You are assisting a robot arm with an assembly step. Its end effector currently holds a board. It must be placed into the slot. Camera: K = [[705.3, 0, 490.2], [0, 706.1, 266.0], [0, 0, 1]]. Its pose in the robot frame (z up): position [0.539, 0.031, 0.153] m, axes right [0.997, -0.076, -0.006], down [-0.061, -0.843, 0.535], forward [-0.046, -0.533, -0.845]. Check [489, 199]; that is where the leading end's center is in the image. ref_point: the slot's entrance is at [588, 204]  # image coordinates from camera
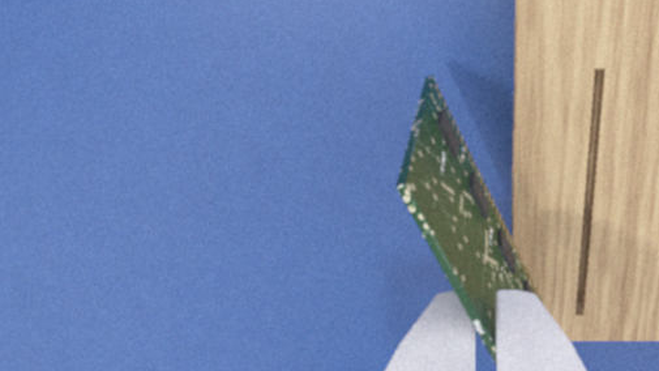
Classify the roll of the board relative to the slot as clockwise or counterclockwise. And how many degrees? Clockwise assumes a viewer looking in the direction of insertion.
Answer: Counterclockwise, 24°

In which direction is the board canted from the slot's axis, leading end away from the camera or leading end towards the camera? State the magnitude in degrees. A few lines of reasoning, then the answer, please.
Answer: If it were straight, the board would be seen about 27° from end-on
It's seen about 27° from end-on
Its rear end leans 27 - 27 = 0°
Answer: 0°

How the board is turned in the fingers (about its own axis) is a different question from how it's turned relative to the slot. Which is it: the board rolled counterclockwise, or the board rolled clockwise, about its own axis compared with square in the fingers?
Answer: Counterclockwise

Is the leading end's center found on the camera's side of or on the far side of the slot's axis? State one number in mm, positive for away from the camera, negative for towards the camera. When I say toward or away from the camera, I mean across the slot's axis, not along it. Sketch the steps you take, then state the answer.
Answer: Leading end at [489, 199], slot at [588, 204]
Gap along the axis ≈ 0.2 mm
Pushed straight in, it lands at [489, 199]
Its miss has a component of 17.3 px towards the camera
Scale that way ≈ 4.05 px/mm
Offset = 17.3 / 4.05 = 4.3 mm
Answer: -4.3

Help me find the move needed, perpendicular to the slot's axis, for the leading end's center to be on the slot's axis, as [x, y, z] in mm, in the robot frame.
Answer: [21.7, -2.9, 0.0]

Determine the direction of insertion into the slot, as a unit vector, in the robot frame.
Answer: [0.00, 0.00, -1.00]

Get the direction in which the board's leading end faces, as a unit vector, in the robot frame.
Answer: [0.00, 0.00, -1.00]

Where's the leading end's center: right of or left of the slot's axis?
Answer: Left

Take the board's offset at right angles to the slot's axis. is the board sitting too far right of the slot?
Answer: no

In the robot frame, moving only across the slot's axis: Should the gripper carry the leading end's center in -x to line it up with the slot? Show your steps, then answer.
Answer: Move right ≈ 21.5 mm, along [1.00, 0.06, 0.00]
Move away from the camera ≈ 4.3 mm, along [0.06, -1.00, 0.00]
x: 21.5 × 1.0 + 4.3 × 0.06 = 21.8 mm
Answer: No
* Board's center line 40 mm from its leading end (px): [488, 305]
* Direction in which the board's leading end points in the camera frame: [0.01, -0.54, 0.84]
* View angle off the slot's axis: 28°
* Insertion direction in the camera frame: [0.01, -0.54, 0.84]
